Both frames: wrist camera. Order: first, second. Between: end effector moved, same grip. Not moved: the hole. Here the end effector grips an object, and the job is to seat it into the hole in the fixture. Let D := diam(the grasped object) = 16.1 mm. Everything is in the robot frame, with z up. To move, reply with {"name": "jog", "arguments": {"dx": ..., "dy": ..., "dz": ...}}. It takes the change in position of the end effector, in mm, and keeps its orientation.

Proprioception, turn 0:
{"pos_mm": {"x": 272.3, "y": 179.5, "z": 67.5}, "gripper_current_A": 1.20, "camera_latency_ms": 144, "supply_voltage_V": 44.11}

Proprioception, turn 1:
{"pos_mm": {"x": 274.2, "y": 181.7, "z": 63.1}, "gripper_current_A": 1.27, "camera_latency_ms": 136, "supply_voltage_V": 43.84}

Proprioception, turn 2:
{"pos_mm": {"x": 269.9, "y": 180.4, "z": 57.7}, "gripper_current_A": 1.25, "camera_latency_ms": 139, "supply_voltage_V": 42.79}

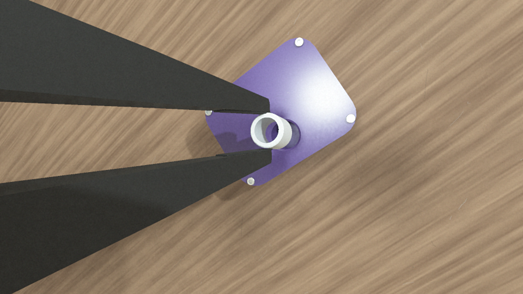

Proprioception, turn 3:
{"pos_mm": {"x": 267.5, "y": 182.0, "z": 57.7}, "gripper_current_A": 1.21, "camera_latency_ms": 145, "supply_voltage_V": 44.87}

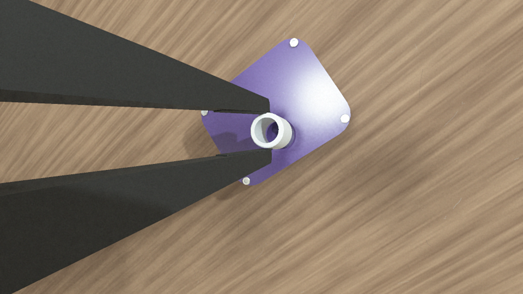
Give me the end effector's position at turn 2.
{"x": 269.9, "y": 180.4, "z": 57.7}
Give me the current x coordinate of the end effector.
267.5 mm
